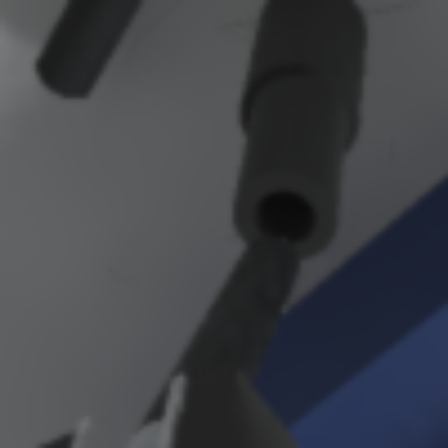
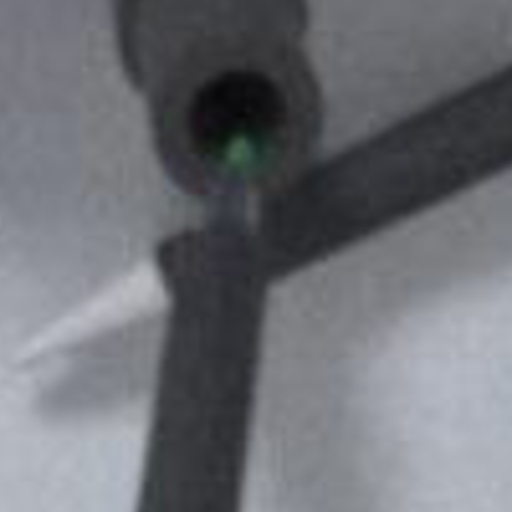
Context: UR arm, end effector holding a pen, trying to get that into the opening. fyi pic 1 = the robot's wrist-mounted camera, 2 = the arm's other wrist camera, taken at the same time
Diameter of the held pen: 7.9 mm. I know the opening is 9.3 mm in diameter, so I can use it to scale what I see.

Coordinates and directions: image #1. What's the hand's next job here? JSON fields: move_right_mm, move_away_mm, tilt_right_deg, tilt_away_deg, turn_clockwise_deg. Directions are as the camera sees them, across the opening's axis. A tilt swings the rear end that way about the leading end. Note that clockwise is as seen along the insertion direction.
{"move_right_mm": -0.2, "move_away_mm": 0.0, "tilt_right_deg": 5, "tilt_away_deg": 20, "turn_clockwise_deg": 0}
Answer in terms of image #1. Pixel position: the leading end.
(283, 239)
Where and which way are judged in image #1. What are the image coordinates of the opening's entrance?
(285, 217)
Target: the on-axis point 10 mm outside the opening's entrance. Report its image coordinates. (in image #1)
(279, 256)
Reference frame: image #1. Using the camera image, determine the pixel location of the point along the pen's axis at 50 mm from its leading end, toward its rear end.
(231, 342)
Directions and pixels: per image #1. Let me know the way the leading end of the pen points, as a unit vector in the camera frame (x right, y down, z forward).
[0.00, -0.37, 0.93]
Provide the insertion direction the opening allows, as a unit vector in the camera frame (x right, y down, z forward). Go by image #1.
[-0.01, -0.67, 0.74]
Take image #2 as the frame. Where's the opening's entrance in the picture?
(237, 121)
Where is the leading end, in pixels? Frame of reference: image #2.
(241, 142)
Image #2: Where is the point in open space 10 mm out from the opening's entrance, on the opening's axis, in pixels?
(248, 160)
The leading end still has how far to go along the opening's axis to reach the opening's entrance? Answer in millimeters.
6 mm
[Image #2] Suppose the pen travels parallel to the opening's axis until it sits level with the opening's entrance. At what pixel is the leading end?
(236, 121)
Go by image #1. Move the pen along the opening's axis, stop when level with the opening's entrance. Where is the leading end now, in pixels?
(286, 217)
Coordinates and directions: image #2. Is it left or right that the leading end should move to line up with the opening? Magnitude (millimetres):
0 mm
